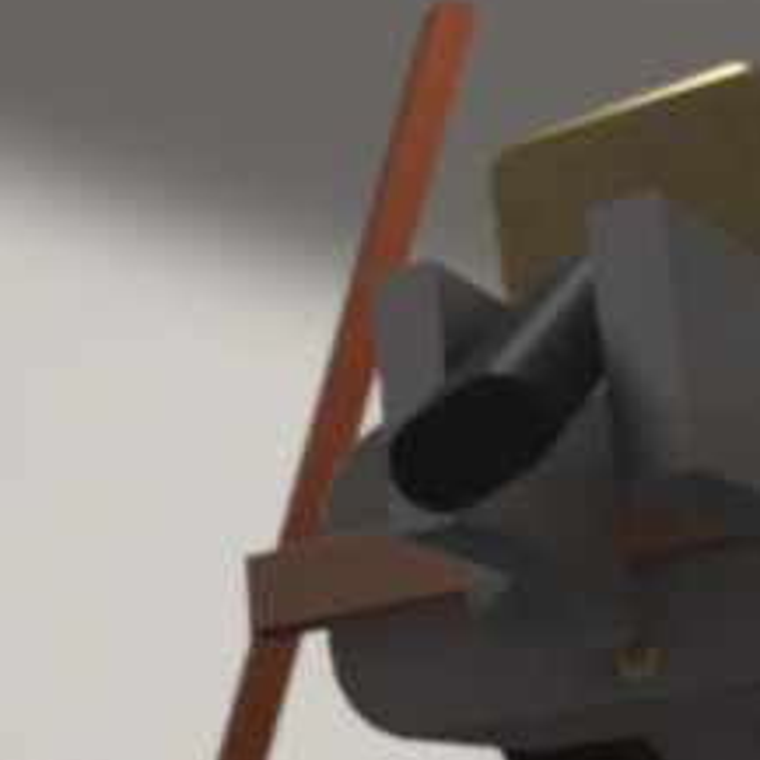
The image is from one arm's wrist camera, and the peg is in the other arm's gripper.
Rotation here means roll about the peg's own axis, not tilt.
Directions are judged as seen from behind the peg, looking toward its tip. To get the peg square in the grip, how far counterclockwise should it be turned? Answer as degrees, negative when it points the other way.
17
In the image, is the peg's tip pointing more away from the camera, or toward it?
toward
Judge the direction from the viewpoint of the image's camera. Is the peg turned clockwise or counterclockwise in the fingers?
counterclockwise
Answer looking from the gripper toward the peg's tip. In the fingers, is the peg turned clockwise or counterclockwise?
clockwise
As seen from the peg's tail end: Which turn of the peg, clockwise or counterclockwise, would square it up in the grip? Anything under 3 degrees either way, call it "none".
counterclockwise
